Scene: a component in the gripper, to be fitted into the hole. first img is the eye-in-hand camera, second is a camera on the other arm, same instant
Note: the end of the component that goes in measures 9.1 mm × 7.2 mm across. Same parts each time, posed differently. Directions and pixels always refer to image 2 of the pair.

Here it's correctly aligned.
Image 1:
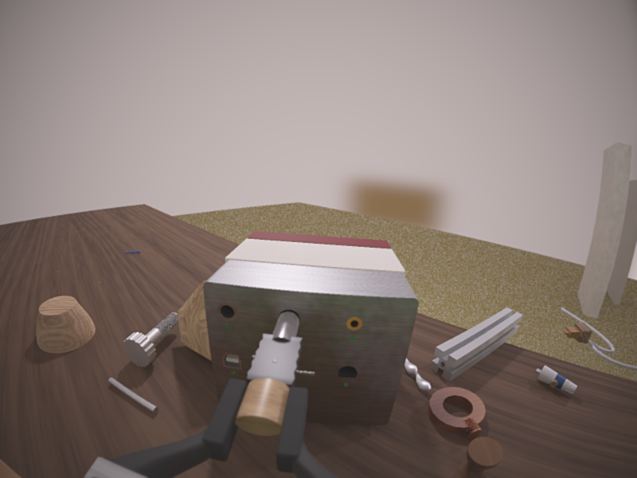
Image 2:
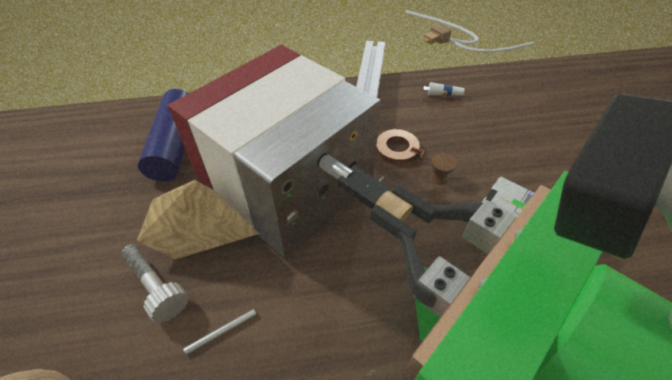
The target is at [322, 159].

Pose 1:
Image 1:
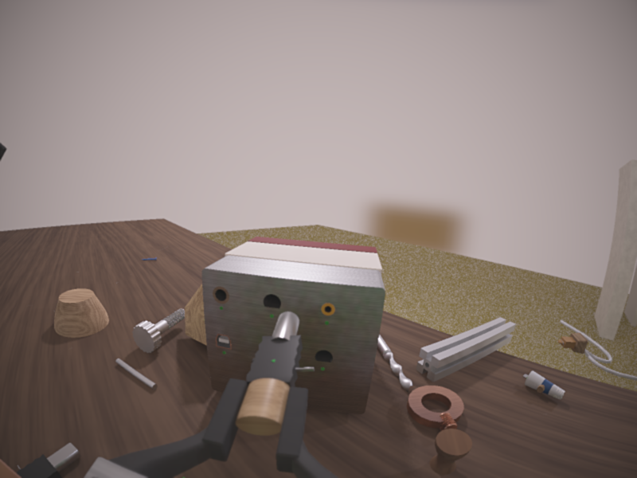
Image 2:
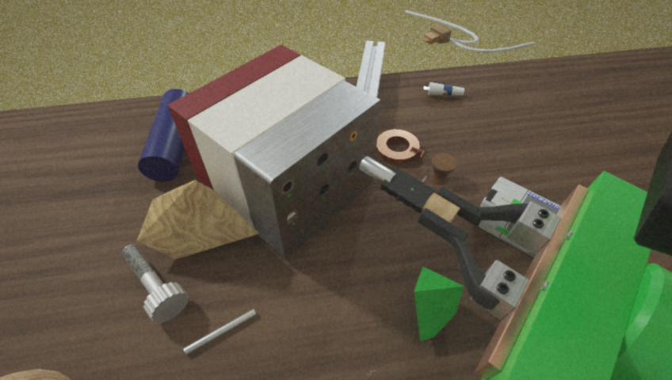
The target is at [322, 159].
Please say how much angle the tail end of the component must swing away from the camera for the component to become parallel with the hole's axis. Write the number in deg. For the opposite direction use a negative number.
-6
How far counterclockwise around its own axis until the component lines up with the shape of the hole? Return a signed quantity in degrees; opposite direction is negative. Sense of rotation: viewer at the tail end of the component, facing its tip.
-9
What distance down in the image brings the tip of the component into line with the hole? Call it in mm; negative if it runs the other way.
11.9
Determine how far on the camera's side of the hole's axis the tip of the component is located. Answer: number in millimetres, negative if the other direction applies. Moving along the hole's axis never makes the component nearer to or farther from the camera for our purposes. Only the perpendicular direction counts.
-6.4
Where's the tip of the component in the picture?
[363, 162]
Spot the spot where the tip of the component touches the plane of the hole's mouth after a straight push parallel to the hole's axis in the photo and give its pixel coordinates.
[337, 146]
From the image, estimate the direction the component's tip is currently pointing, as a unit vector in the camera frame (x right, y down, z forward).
[-0.79, -0.52, 0.34]

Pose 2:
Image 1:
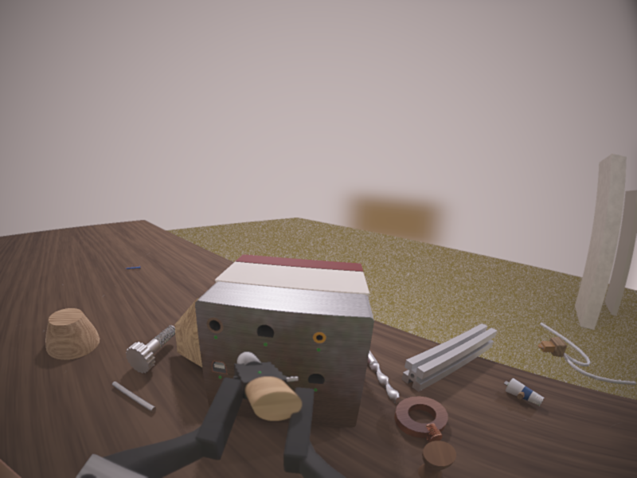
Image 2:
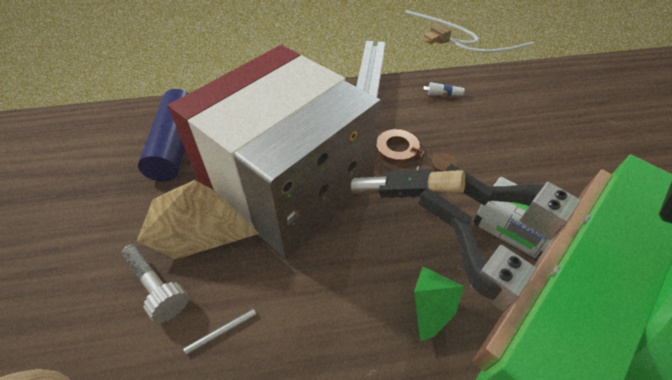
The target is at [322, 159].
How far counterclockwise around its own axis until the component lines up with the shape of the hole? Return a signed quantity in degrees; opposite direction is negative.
-1
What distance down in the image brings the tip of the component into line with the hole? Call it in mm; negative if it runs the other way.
-2.5
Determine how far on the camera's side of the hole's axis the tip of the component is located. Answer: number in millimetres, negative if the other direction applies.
1.0
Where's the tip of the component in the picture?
[354, 186]
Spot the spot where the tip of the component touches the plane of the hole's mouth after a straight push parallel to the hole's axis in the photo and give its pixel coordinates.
[319, 162]
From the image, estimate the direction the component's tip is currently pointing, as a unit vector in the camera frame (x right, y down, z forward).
[-0.87, 0.04, 0.48]
